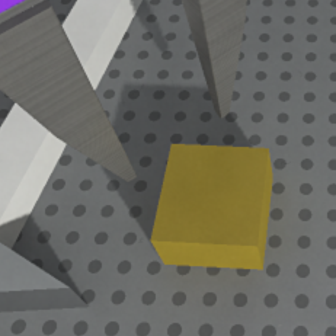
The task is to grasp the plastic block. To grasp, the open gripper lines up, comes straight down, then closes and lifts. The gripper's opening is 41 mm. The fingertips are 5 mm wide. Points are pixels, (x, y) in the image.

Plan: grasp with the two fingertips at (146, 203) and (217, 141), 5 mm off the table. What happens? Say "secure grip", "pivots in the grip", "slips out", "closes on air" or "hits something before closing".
slips out
